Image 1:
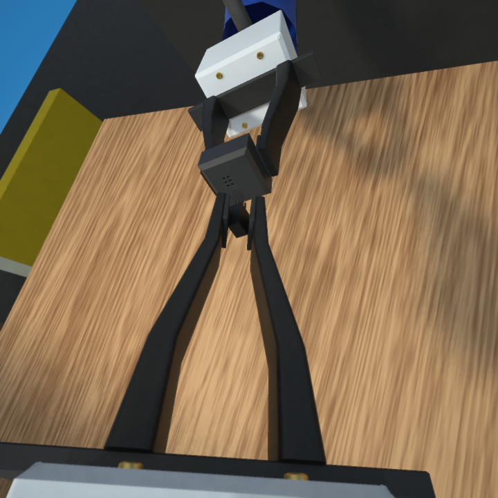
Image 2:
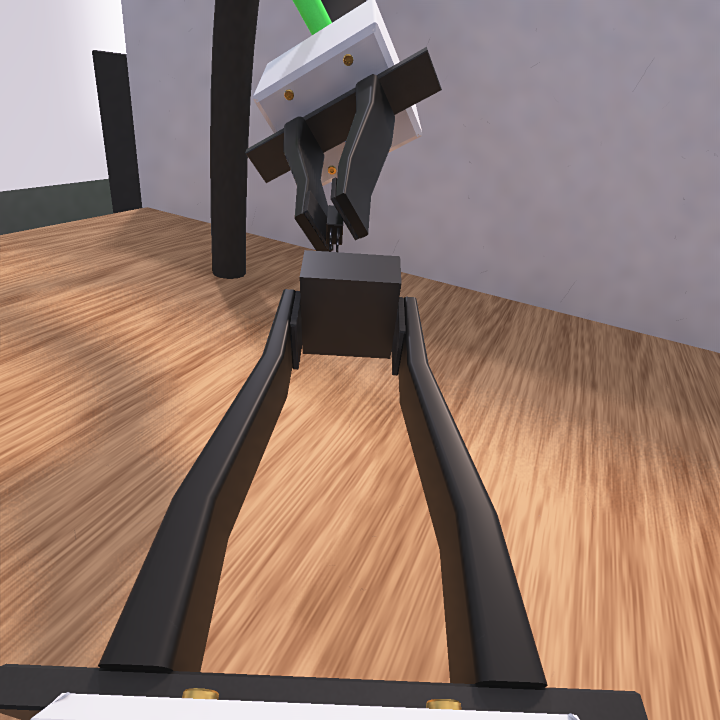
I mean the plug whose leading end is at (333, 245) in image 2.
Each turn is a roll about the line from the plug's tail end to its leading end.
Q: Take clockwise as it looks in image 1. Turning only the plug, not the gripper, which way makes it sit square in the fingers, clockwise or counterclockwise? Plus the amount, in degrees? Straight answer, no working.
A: Clockwise, 32°
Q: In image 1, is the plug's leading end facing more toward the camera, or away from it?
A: Away
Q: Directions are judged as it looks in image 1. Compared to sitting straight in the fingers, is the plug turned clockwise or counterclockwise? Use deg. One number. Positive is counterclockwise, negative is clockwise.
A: 32
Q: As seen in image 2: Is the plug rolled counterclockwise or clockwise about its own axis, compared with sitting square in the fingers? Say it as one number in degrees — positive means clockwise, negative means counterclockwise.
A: 32
